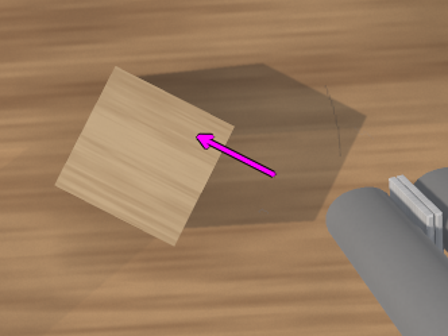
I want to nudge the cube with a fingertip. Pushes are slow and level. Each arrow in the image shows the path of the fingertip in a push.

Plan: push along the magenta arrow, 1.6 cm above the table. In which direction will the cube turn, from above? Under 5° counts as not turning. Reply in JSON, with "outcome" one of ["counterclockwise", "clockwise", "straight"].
{"outcome": "counterclockwise"}
